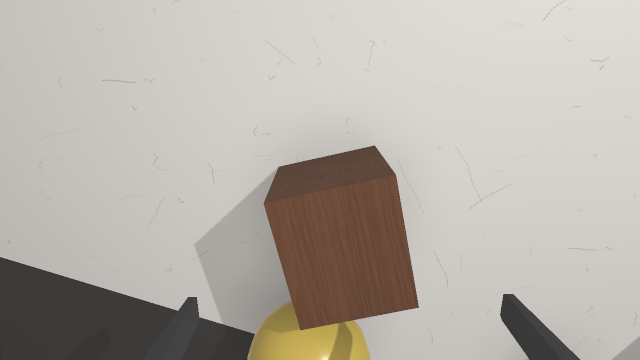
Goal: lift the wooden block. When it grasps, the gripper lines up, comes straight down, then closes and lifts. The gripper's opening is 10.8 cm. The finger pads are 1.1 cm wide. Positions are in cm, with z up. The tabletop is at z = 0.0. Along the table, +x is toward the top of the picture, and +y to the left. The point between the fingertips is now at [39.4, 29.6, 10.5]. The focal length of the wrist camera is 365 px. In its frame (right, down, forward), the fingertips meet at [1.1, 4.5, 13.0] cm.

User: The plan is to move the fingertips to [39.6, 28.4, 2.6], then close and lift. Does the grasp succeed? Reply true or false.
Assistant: true

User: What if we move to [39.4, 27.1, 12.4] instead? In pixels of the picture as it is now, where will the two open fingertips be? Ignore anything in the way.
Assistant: [259, 345] and [611, 342]

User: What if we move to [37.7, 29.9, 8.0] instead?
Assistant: [213, 304] and [461, 302]

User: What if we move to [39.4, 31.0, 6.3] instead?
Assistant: [196, 250] and [427, 248]

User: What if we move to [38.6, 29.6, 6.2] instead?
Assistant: [228, 265] and [455, 263]

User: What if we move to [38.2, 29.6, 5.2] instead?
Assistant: [233, 263] and [447, 260]

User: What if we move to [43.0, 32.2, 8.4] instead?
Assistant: [138, 193] and [421, 190]
